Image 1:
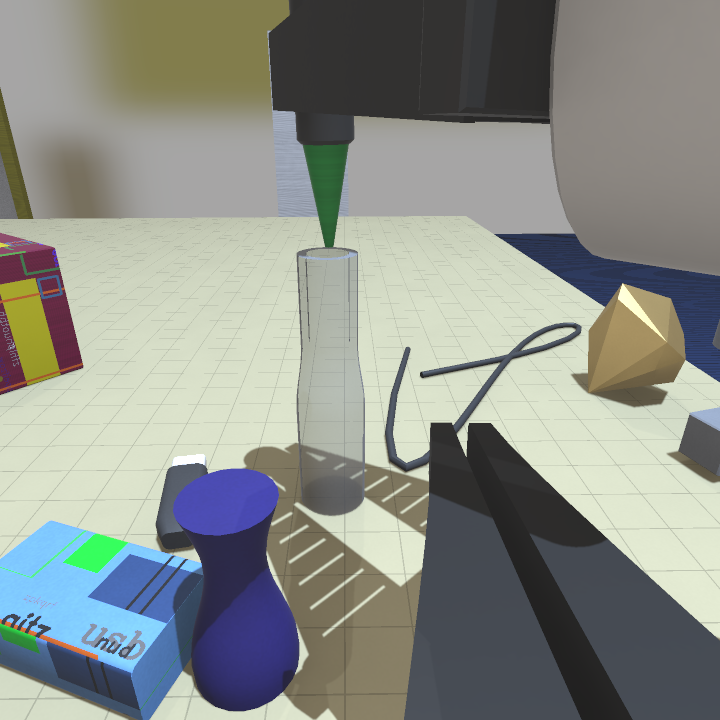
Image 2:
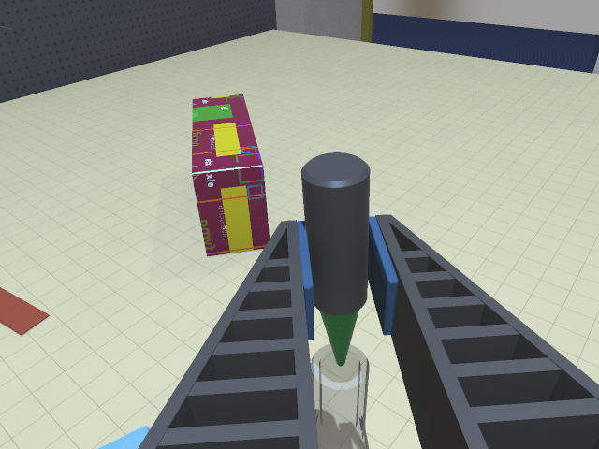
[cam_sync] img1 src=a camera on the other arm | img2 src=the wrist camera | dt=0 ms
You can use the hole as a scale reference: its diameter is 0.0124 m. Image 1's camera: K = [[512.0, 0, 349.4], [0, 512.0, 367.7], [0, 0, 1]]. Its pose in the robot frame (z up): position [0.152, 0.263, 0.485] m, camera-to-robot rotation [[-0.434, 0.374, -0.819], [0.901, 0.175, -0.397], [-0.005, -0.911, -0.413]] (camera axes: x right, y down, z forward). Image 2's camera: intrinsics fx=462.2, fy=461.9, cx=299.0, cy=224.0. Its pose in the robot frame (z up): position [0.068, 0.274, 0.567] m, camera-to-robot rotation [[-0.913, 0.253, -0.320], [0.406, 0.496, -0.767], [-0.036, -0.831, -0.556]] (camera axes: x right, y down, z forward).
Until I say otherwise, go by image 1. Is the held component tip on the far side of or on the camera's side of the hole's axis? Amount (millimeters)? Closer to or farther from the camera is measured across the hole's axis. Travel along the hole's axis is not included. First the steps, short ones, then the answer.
Image 1: tip at (329, 246), hole at (327, 253)
Image 2: tip at (340, 362), hole at (339, 364)
Let g be the gap along the axis, d the offset away from image 1's camera, and s the offset to the right in image 1
s ≈ 0.6 mm
In image 1 it looks 1.8 mm out along the axis: 0.98 g + 0.2 d = 1.8
In image 2 it looks 0.2 mm across the axis (right is positive): 0.54 d + 0.84 s = 0.2
Solving: g = 2.0 mm, d = -0.6 mm
Answer: Camera's side, 0.6 mm

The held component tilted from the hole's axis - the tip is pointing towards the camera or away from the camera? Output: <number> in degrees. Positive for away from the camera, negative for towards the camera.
2
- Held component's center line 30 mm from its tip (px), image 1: (325, 128)
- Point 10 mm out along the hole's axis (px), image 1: (326, 216)
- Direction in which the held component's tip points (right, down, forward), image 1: [0.02, 0.89, 0.45]
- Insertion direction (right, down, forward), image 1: [0.01, 0.91, 0.41]
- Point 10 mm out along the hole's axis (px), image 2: (340, 341)
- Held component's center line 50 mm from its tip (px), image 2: (336, 224)
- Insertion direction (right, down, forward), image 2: [0.04, 0.83, 0.56]
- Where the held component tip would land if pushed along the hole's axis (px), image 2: (340, 367)
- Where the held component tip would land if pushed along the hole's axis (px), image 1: (329, 253)
